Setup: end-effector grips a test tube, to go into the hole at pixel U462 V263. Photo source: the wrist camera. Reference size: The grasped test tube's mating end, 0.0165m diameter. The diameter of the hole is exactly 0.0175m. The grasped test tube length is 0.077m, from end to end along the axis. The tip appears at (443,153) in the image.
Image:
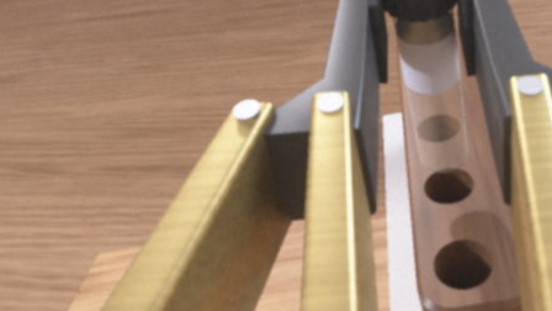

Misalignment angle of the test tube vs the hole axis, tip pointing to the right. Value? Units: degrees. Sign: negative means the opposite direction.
-1

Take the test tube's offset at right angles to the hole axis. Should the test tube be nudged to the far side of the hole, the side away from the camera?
No

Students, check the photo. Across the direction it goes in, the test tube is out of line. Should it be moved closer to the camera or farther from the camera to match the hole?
Closer

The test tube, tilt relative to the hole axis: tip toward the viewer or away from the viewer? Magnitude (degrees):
13° away

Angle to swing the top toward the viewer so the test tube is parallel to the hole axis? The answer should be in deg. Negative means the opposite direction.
-13

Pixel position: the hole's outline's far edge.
(458,240)

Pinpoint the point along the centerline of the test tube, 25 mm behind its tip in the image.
(436,103)

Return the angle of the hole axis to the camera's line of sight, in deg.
40

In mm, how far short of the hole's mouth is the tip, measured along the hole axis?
13.0 mm

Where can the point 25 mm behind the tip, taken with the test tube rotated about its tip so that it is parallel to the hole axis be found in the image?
(431,92)

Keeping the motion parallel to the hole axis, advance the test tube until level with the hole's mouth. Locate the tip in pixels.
(449,183)
